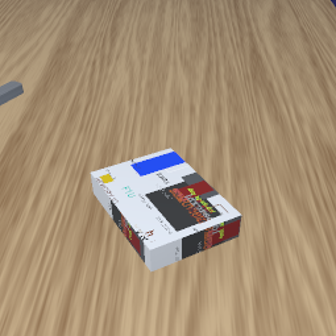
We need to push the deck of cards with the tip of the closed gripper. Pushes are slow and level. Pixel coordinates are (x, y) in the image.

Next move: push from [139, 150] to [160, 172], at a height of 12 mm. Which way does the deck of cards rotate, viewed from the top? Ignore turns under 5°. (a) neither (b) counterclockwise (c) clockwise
c
